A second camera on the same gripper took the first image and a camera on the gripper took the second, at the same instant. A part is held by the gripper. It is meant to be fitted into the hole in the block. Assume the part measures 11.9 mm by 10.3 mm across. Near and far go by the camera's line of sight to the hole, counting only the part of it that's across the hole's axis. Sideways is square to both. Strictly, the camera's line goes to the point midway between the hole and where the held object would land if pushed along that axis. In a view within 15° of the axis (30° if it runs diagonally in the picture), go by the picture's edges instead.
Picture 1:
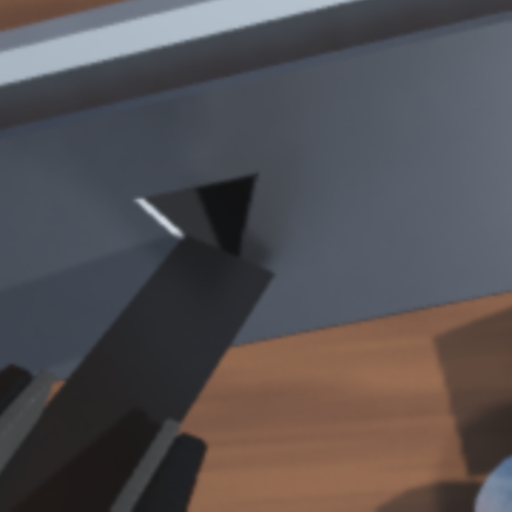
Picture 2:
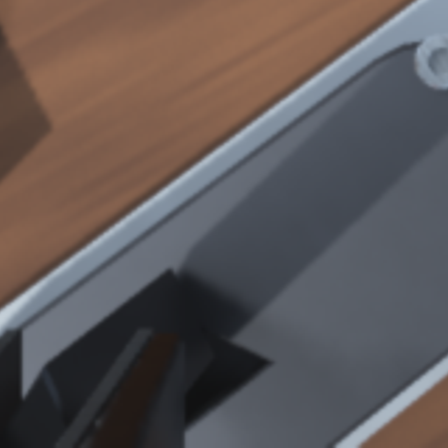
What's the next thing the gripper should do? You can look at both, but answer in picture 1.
Tilt the part's rear end 3 deg to the right, pivoting on its tip. Twist it 37 deg anticlockwise, as seen from its rear end. Move the part 5.0 mm to the left and 4.5 mm toward the viewer. Then guide it straight in.
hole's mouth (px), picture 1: (209, 220)
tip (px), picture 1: (223, 275)
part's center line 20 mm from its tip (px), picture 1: (146, 383)
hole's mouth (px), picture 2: (200, 371)
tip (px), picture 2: (167, 325)
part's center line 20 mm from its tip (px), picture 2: (118, 373)
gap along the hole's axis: 1.4 mm
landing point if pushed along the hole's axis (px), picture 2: (171, 323)
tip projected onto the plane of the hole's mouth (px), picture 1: (227, 268)
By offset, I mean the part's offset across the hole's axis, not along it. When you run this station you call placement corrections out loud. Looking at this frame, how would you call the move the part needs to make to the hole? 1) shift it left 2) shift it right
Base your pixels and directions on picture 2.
2
